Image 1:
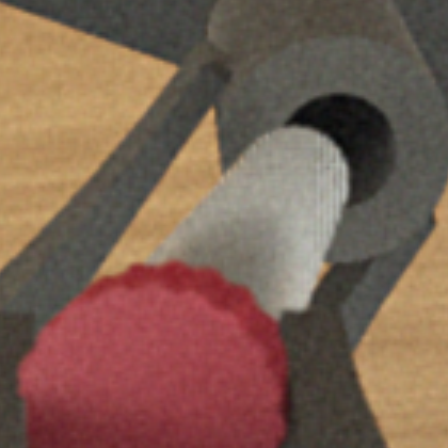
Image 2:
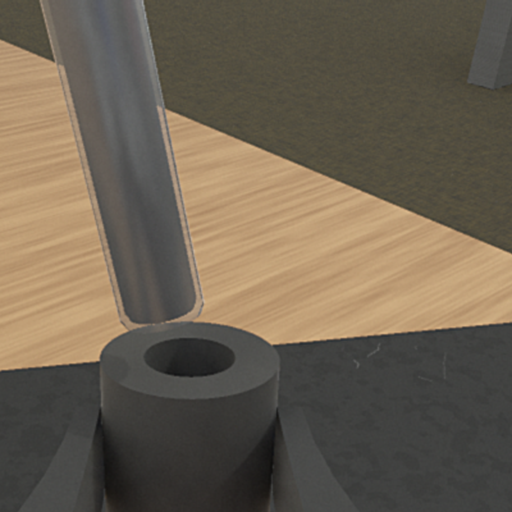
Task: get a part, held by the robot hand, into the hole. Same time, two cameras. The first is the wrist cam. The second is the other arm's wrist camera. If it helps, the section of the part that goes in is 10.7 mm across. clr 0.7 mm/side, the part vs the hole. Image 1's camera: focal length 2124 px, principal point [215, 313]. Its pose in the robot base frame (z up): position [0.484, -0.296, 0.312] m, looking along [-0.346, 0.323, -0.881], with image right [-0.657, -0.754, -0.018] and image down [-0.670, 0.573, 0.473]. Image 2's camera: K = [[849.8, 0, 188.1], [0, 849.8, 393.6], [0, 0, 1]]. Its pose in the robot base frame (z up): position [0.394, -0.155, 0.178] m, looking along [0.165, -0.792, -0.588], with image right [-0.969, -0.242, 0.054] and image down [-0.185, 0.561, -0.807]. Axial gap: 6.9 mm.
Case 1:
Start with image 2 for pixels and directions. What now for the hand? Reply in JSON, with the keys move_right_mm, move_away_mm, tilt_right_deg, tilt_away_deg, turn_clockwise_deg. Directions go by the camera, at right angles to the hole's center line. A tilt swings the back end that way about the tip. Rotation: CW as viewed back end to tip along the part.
{"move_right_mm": 3.4, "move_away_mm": 3.5, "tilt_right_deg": 12, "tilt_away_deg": -4, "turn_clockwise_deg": 0}
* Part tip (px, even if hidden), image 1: [294, 180]
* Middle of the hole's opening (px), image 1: [337, 151]
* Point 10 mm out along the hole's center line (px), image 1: [345, 180]
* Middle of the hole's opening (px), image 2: [189, 356]
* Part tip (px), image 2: [163, 318]
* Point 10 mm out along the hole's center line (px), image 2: [190, 284]
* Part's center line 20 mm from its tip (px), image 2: [126, 155]
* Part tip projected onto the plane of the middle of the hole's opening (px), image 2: [163, 368]
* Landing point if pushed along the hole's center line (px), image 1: [289, 161]
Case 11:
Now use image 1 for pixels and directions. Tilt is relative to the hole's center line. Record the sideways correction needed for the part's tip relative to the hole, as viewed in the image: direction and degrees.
Left, 5°
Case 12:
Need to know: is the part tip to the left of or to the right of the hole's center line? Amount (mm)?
4.8 mm left
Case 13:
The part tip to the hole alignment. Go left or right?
Right
